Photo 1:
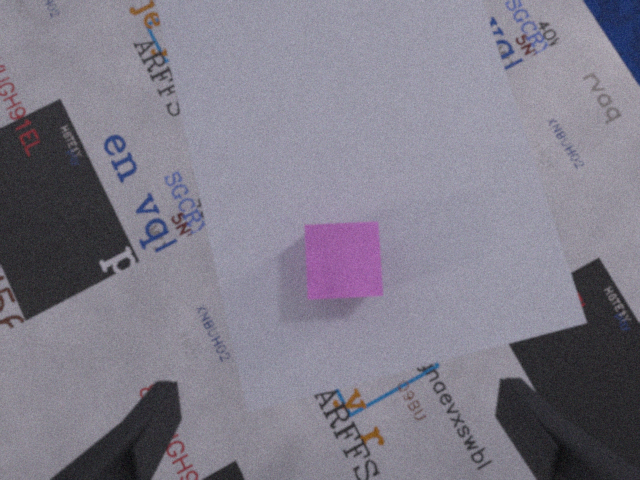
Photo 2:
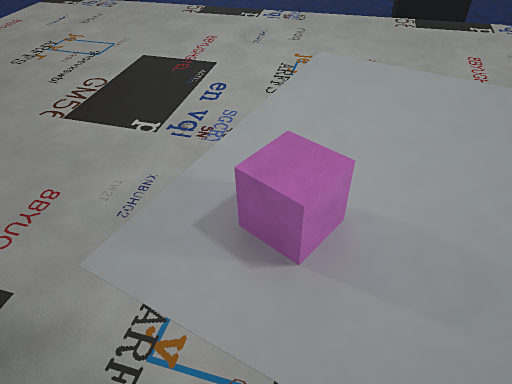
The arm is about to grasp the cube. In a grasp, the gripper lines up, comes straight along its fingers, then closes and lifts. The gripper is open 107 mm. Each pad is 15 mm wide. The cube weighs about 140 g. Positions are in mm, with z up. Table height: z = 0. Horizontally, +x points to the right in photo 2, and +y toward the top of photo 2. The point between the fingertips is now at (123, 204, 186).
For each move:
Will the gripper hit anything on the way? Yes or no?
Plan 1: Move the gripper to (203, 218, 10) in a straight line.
Yes
